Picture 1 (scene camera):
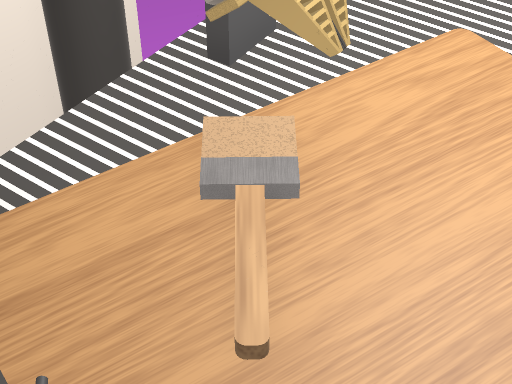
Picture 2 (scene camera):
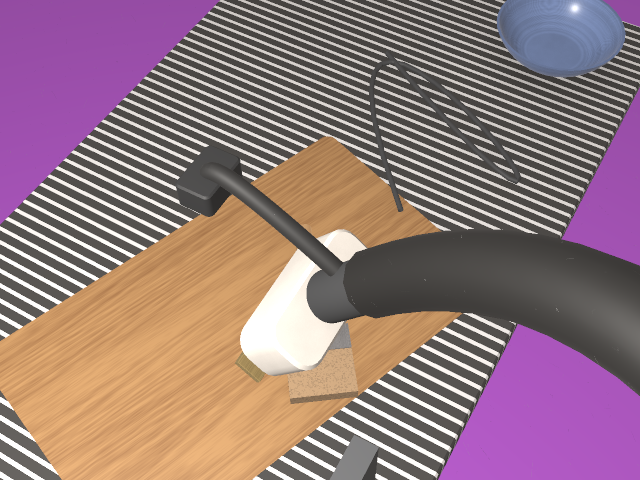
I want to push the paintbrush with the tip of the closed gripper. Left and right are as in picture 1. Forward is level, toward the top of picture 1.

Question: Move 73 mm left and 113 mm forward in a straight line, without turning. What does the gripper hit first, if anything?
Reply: The tall block
